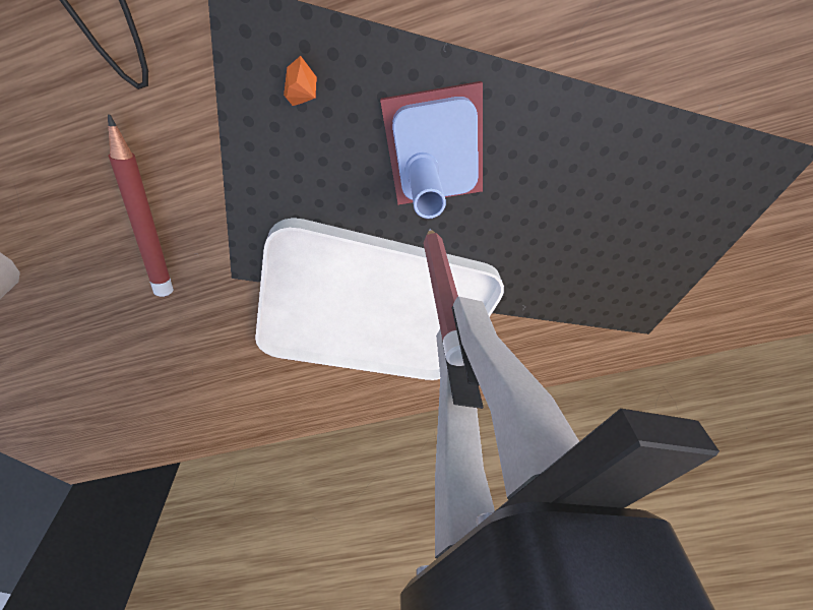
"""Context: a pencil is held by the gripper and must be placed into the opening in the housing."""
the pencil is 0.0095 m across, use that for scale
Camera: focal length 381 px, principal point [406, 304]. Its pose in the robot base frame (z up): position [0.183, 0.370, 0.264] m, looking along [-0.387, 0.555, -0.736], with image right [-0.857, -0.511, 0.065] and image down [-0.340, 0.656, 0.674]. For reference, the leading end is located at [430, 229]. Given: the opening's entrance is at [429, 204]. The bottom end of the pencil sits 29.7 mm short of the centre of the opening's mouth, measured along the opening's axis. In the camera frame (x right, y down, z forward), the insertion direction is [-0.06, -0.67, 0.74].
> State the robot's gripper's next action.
Swing the pencil's back end 5° away from the camera, pivoting on its leading end. Shift the pencil 2.9 mm right. Then guide it straight in.
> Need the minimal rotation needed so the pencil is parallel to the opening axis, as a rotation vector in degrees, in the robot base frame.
[-4, -3, 0]
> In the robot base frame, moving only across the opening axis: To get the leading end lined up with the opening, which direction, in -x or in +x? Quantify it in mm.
-x, 3.4 mm
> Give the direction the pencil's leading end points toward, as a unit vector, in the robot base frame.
[-0.05, 0.07, -1.00]
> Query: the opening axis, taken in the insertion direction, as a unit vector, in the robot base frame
[0.00, 0.00, -1.00]
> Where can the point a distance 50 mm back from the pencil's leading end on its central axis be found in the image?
[443, 284]
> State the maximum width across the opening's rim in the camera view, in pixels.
27 px
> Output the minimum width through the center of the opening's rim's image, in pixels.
24 px
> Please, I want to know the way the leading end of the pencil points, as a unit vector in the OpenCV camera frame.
[-0.06, -0.61, 0.79]
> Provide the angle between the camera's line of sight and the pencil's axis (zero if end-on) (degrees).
27°
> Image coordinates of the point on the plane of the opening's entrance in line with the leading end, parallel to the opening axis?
[424, 202]
